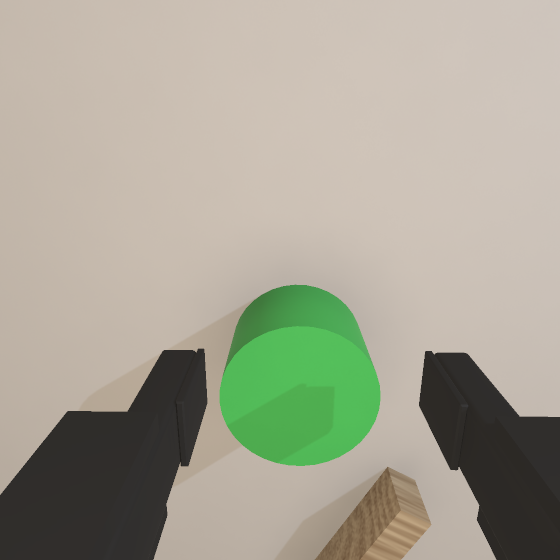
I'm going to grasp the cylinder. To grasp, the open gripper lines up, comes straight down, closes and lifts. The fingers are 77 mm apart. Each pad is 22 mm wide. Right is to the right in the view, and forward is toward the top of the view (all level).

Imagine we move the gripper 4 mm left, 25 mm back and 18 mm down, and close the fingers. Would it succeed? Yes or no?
No

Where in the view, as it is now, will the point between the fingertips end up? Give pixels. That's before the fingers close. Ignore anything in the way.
[298, 409]
